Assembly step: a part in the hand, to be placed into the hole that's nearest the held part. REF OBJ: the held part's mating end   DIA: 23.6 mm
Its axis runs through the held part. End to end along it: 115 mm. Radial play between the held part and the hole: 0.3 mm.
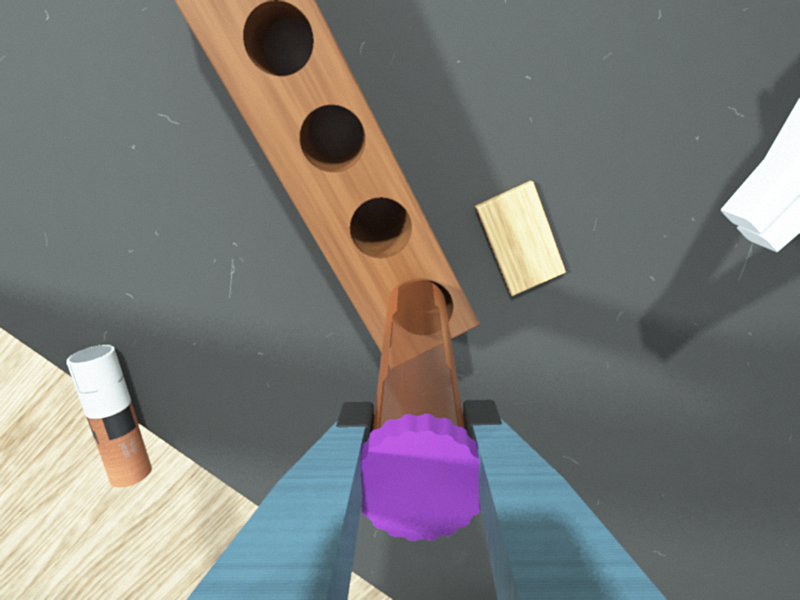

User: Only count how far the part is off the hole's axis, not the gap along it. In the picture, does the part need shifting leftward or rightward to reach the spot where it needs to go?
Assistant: It needs shifting rightward.
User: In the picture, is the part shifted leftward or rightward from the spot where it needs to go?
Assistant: It's shifted leftward.
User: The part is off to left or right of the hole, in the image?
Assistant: Left
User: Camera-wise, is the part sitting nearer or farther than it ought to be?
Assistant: nearer
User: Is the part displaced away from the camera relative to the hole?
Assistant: No
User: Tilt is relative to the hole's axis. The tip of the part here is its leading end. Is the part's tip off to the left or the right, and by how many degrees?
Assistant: The right, 5°
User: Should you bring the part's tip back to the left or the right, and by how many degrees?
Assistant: The left, 5°
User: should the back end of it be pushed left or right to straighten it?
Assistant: right
